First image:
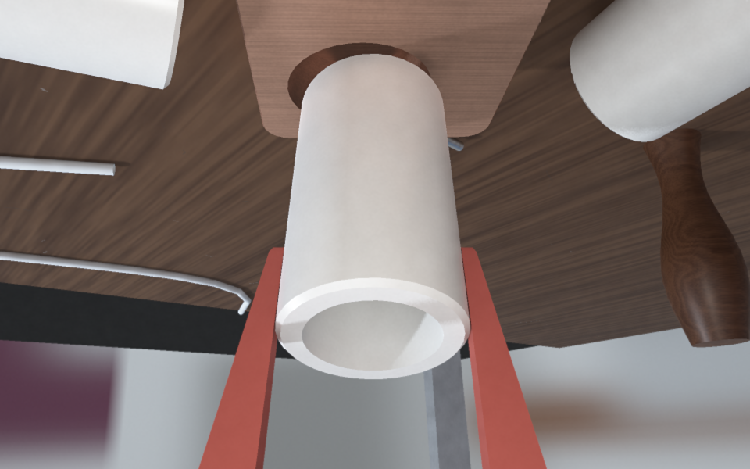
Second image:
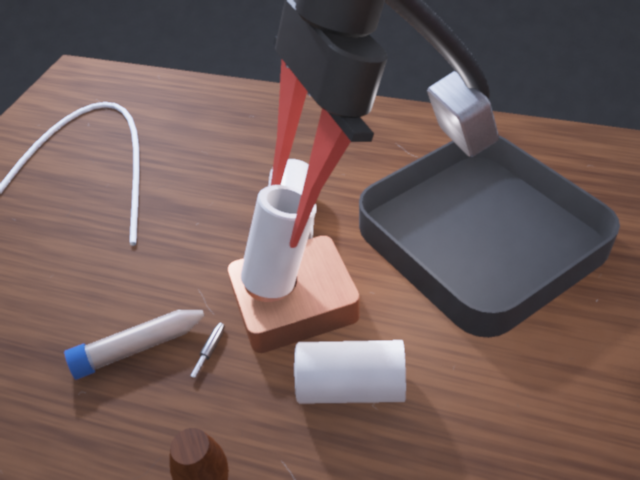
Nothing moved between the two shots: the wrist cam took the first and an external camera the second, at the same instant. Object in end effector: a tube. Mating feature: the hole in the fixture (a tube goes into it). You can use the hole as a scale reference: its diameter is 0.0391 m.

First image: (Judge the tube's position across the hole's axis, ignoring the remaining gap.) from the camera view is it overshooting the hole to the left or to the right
to the right

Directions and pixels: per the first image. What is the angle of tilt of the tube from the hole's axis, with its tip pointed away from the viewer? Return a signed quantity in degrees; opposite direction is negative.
+20

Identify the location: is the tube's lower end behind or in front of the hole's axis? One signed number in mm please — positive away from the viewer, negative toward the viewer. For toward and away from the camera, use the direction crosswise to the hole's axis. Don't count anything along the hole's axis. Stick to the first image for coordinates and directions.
+3.0

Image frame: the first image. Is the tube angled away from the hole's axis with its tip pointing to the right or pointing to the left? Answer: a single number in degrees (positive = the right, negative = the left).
+2

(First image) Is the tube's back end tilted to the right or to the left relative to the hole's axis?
left
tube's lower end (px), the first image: (372, 116)
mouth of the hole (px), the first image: (359, 89)
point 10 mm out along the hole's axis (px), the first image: (361, 121)
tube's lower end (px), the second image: (267, 279)
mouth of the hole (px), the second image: (270, 280)
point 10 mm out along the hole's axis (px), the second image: (269, 271)
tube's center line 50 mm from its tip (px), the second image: (281, 223)
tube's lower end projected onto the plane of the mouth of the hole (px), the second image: (268, 285)
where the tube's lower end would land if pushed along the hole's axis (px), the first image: (371, 94)
